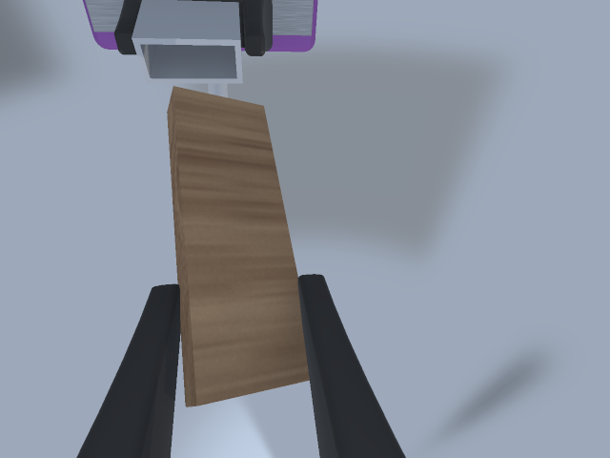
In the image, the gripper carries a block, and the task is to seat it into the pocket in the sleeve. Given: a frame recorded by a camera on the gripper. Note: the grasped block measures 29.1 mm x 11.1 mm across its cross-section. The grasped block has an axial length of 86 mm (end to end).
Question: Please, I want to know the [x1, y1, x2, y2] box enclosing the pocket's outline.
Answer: [139, 44, 237, 78]

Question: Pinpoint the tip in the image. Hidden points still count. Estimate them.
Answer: (216, 108)

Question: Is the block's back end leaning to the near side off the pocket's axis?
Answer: No

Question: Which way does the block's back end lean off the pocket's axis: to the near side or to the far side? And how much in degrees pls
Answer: Far side, 9 degrees

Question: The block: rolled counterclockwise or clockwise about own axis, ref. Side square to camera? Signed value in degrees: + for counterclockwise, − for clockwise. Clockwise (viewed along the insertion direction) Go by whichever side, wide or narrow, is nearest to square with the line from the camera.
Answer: -21

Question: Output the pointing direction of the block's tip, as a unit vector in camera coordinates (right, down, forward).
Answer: [-0.19, -0.90, 0.38]

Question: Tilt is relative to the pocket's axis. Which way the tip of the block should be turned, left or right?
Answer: It should be turned to the right.

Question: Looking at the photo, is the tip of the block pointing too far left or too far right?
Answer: It's pointing too far left.

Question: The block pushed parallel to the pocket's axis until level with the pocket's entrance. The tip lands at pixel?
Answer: (217, 75)

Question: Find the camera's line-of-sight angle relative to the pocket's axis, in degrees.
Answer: 32 degrees

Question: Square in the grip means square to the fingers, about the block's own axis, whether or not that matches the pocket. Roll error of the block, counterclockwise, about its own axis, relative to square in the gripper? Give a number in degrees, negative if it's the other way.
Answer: -22

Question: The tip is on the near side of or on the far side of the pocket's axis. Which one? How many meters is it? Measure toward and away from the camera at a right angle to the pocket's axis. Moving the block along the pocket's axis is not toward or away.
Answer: Far side, 0.003 m

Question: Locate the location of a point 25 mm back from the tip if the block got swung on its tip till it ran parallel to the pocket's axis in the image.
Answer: (215, 163)

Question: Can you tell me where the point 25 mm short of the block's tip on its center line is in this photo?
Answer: (225, 172)

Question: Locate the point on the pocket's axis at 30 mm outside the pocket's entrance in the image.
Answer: (186, 120)

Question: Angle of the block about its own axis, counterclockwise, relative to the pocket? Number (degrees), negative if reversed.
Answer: -22

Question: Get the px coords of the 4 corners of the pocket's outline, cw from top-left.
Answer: (139, 44), (234, 45), (237, 78), (150, 78)

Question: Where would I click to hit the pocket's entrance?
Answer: (191, 62)
